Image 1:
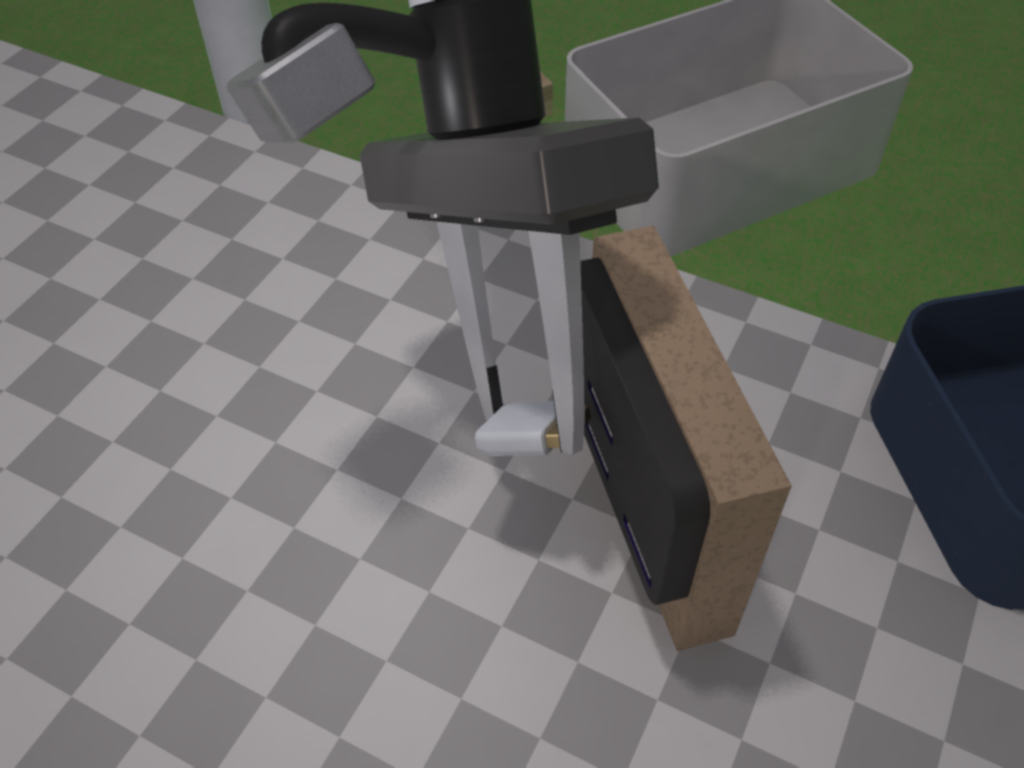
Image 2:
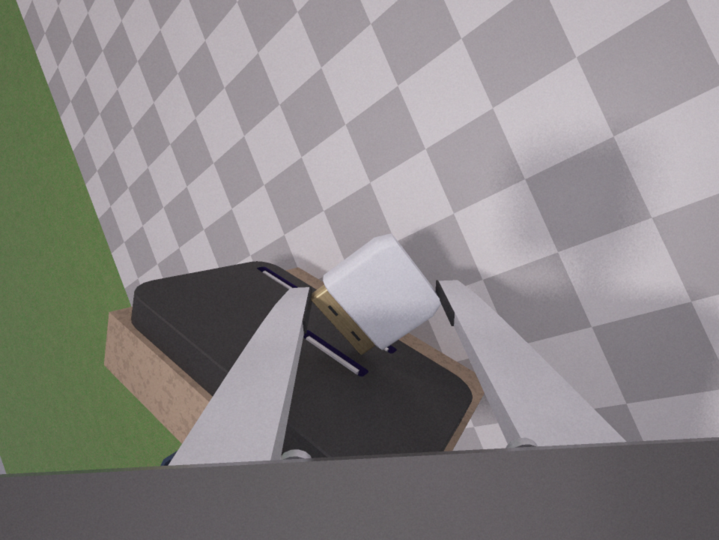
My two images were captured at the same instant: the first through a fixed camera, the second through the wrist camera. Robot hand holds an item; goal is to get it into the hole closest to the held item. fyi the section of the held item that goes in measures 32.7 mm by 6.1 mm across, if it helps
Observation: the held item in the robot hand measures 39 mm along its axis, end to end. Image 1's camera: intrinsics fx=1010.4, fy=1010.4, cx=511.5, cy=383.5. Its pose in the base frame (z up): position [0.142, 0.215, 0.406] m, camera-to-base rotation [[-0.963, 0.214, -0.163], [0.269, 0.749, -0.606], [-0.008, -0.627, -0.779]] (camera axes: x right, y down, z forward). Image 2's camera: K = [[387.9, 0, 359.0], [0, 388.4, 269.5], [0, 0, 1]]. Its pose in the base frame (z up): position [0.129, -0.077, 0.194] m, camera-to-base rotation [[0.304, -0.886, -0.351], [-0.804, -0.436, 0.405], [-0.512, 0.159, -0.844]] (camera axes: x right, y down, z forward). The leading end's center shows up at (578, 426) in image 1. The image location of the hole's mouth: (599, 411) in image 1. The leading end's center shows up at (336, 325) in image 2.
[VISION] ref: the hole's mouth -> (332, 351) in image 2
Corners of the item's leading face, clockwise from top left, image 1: (589, 404), (591, 418), (566, 449), (564, 434)
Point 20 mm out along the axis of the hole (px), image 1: (553, 422)
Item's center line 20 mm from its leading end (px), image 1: (533, 427)
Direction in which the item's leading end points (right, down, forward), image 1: [0.91, -0.04, -0.41]
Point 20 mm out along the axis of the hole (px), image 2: (347, 309)
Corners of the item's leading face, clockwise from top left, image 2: (311, 292), (361, 348), (361, 356), (310, 299)
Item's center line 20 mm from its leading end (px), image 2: (376, 296)
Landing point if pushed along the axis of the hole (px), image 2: (329, 346)
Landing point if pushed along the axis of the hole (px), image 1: (602, 420)
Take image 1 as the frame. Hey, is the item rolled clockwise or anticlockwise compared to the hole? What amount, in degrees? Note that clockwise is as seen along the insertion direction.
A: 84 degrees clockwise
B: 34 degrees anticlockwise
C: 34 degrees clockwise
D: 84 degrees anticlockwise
B
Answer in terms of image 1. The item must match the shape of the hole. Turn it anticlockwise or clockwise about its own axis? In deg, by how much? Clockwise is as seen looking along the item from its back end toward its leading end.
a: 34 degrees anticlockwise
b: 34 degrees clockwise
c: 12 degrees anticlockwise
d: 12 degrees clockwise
b
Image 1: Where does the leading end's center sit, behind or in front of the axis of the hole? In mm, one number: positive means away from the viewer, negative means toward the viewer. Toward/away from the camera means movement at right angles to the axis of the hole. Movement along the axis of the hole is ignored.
0.0
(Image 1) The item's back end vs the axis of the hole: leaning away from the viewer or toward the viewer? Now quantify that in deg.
33 degrees away
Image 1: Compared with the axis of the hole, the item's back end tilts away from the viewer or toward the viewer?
Away
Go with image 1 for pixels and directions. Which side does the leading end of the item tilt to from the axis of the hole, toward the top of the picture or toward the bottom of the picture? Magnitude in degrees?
10 degrees down
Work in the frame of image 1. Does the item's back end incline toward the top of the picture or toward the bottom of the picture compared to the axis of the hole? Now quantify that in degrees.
10 degrees up
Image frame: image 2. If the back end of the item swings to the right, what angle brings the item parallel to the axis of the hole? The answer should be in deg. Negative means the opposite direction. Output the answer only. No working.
-34
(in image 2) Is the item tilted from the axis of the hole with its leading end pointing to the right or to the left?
Left
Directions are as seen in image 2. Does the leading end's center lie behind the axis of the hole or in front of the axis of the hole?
Behind
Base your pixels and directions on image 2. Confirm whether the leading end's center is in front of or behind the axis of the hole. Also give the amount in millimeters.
3.3 mm behind
